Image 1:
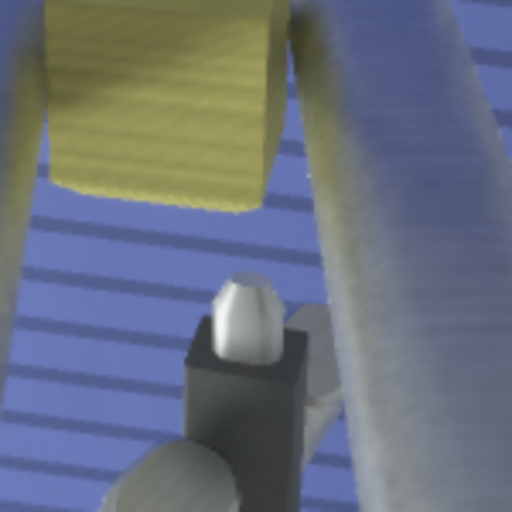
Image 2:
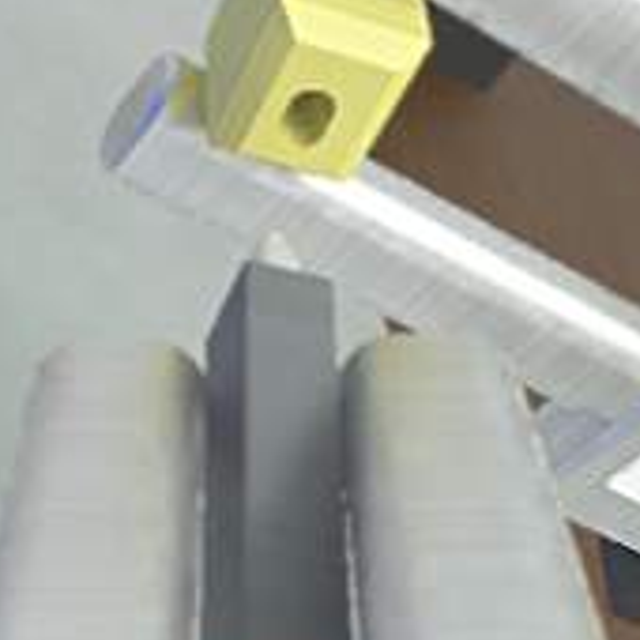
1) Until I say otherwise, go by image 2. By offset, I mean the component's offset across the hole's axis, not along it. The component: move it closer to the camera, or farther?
Closer
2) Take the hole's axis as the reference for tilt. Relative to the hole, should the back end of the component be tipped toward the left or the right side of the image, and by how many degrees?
Toward the right side, 2 degrees
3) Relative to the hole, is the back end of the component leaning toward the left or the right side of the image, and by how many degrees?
Toward the left side, 2 degrees
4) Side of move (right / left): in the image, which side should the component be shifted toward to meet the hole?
Right
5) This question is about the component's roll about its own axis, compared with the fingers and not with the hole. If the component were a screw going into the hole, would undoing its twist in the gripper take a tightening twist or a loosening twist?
It would take a loosening twist of 21 degrees.
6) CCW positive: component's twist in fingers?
-21°
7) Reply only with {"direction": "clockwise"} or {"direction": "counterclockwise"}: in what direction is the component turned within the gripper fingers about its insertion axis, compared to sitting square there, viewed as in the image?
{"direction": "clockwise"}
